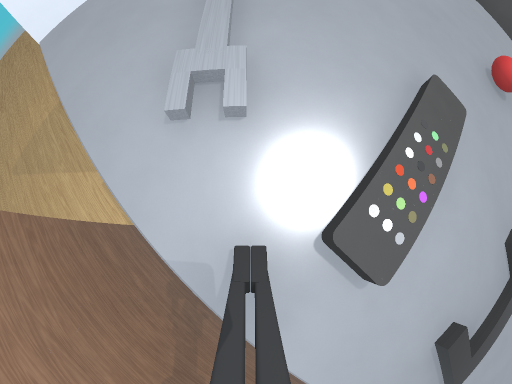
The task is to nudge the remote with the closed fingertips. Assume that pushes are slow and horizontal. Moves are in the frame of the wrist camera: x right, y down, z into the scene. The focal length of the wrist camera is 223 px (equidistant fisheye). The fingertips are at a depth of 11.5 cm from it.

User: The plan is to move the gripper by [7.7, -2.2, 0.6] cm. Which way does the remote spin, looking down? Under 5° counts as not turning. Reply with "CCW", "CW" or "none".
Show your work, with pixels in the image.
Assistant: The push goes from [250, 252] to [378, 208].
In the image, it goes mostly right.
The center of mass is at [418, 158].
The push's line passes below the center of mass.
Pushing right, below the center of mass, turns it counterclockwise.
Answer: CCW
